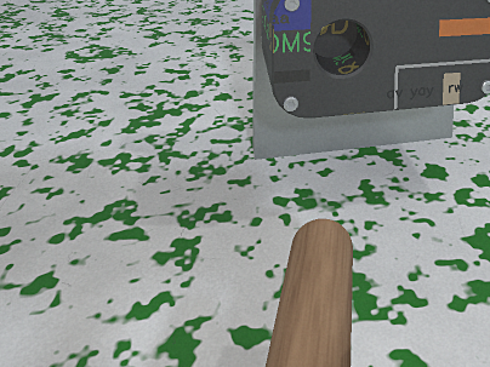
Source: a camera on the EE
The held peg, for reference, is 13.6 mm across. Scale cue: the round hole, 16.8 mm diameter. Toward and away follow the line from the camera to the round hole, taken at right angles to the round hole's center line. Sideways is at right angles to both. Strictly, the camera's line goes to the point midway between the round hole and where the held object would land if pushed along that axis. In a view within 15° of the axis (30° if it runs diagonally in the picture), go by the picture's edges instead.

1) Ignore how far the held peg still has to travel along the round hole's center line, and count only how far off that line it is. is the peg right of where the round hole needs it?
no

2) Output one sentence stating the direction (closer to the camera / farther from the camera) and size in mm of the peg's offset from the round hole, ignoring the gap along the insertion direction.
The peg is 22.7 mm farther from the camera.

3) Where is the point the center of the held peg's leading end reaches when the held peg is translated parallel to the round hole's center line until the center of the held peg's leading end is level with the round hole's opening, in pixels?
(295, 152)

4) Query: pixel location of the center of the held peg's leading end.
(322, 249)

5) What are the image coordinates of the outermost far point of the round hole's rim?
(353, 73)

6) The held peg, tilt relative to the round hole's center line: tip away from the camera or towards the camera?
away

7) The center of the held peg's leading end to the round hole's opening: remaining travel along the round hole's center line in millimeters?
43.0 mm

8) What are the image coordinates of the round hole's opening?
(343, 48)

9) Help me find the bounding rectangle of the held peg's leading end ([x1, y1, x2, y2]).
[291, 218, 352, 279]

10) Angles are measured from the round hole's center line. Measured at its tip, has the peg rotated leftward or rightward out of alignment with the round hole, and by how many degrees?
Rightward, 11°

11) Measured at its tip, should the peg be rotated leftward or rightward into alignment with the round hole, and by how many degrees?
Leftward, 11°
